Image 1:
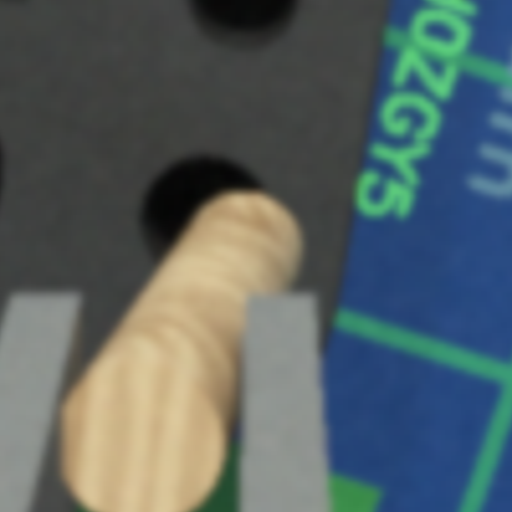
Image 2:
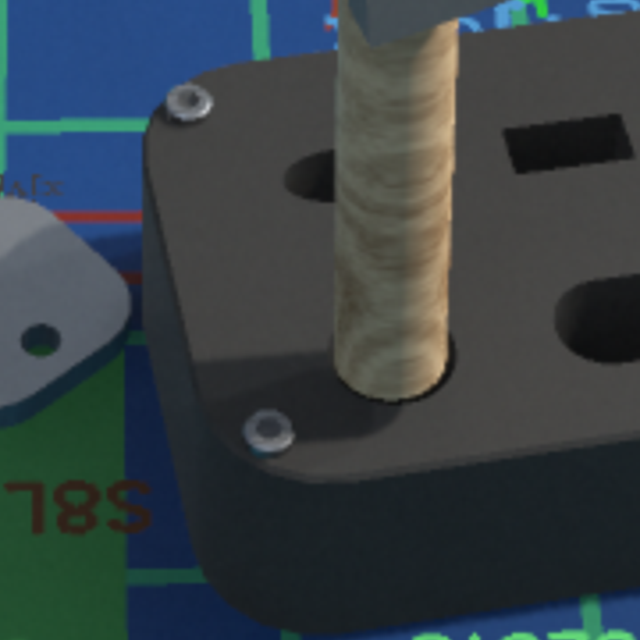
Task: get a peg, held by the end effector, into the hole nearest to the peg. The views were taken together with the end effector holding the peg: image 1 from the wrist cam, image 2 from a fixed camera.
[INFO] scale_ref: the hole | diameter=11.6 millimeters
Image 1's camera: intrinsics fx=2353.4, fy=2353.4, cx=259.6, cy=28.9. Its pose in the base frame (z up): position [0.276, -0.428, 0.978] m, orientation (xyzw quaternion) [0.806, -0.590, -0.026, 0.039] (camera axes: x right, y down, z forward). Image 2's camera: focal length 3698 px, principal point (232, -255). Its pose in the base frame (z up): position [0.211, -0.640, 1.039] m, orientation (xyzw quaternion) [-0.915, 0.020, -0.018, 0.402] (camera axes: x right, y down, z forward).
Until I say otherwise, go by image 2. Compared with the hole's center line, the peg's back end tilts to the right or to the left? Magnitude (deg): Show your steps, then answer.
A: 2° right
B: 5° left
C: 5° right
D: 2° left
Tip at (389, 357)
30 mm back along its center line: (395, 107)
If it were straight, that would be at (405, 130)
The difference has a component of 12.1 px to the left
At about 12.1 px/mm, that's 12.1 / 12.1 = 1.0 mm
Its back end leans asin(1.0 / 30) = 2° that way, so its tip points to the right
Final answer: D
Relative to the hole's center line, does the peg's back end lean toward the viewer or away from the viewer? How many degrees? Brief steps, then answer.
Tip at (389, 357)
30 mm back along its center line: (395, 107)
If it were straight, that would be at (405, 130)
The difference has a component of 23.9 px away from the viewer
At about 9.05 px/mm, that's 23.9 / 9.05 = 2.6 mm
Its back end leans asin(2.6 / 30) = 5° that way, so its tip points toward the viewer
Final answer: Away, 5°
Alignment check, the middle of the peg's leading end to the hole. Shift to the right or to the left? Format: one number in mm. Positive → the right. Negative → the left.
0.2
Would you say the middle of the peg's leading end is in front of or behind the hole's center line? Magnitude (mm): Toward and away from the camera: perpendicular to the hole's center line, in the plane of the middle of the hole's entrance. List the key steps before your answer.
Tip at (389, 357), hole at (392, 352)
Gap along the axis ≈ 4.1 mm
Pushed straight in, it lands at (387, 386)
Its miss has a component of 34.5 px toward the viewer
Scale that way ≈ 8.97 px/mm
Offset = 34.5 / 8.97 = 3.8 mm
Final answer: In front, 3.8 mm
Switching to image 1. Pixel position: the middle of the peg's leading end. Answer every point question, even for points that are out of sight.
(244, 250)
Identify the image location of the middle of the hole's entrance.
(205, 220)
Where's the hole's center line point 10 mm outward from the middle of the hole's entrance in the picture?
(203, 241)
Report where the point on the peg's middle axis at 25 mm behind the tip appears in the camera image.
(212, 310)
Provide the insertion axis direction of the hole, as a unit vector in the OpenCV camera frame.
[0.00, -0.09, 1.00]
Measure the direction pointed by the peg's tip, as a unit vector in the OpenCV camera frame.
[0.09, -0.09, 0.99]
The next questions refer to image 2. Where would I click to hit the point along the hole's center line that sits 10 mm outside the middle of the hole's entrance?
(397, 281)
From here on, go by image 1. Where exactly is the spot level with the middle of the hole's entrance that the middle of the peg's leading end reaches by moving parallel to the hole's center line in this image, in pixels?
(244, 241)
